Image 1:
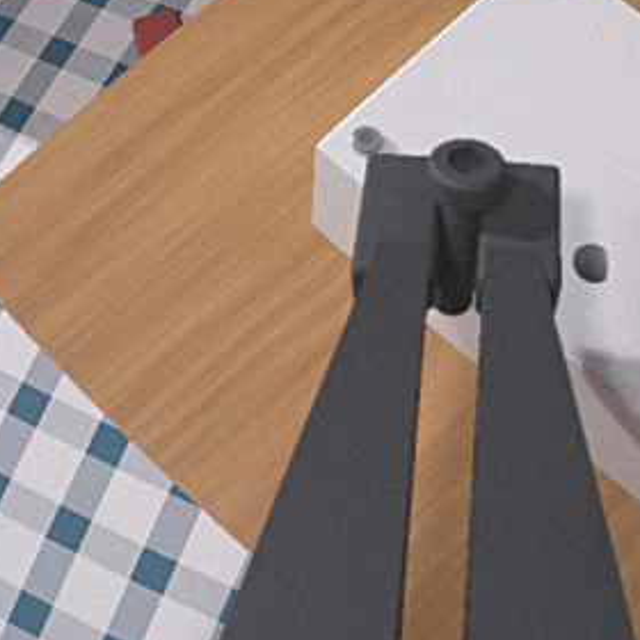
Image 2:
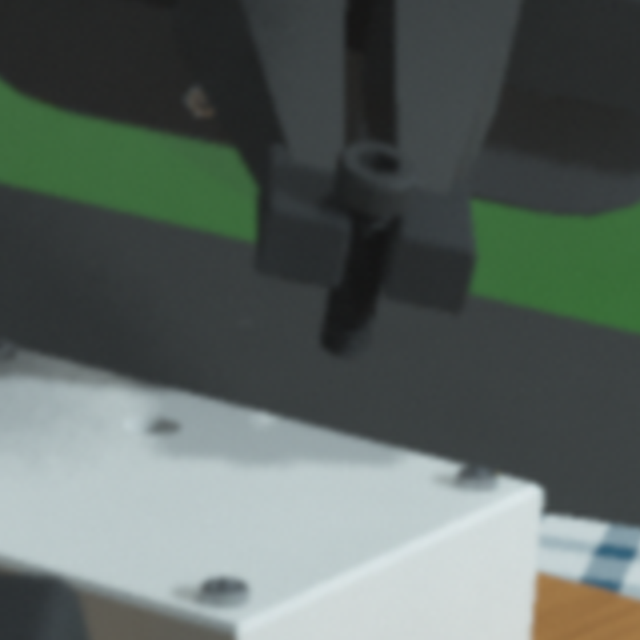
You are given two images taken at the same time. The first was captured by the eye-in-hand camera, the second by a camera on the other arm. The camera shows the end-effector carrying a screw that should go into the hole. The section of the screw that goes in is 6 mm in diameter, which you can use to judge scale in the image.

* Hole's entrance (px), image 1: (593, 263)
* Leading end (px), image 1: (451, 300)
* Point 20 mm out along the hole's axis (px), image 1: (635, 208)
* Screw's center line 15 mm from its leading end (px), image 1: (460, 223)
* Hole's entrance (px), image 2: (152, 425)
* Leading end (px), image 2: (343, 345)
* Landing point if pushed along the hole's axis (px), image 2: (340, 408)
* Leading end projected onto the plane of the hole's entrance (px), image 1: (443, 318)
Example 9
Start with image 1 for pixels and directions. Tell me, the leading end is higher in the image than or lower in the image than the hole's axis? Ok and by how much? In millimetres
9.9 mm lower
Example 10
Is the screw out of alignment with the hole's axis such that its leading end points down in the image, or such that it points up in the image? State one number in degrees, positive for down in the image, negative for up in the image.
21
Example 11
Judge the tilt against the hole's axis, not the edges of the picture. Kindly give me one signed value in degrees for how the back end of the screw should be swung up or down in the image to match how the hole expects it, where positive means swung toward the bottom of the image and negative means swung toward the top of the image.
+21°
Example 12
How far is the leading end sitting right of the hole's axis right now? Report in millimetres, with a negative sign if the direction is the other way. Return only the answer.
-22.9
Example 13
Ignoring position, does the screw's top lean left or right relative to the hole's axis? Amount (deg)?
4 degrees left
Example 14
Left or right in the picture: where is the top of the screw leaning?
Left
